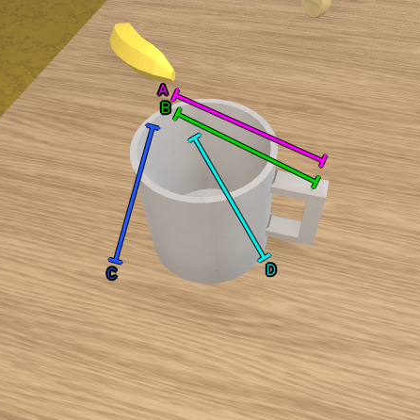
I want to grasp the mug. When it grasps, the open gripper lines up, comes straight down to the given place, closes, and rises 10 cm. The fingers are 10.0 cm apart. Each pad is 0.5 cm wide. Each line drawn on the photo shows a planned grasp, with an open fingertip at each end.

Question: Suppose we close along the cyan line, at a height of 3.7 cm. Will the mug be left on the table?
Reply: No.
